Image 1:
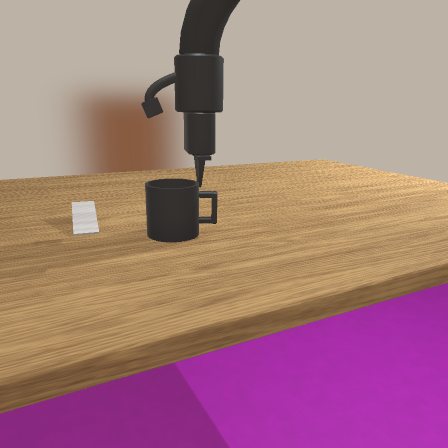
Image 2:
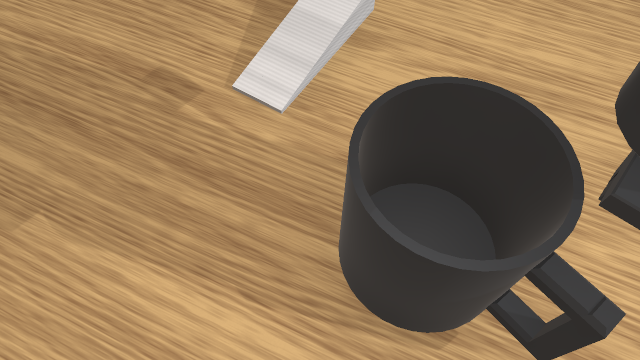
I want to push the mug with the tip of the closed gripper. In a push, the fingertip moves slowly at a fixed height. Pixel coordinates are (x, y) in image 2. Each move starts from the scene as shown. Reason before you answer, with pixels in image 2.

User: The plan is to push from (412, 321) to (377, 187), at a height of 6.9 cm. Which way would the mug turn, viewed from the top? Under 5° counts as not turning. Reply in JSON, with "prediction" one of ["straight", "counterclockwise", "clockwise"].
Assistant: Center of mass: (443, 229)
Looking along the push, its line passes 3.2 cm left of the center of mass.
Pushing on the left turns it clockwise.
Answer: {"prediction": "clockwise"}

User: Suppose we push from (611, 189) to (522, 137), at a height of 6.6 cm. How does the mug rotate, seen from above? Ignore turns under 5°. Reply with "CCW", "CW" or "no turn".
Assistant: Center of mass: (443, 229)
Looking along the push, its line passes 3.6 cm right of the center of mass.
Pushing on the right turns it counterclockwise.
Answer: CCW
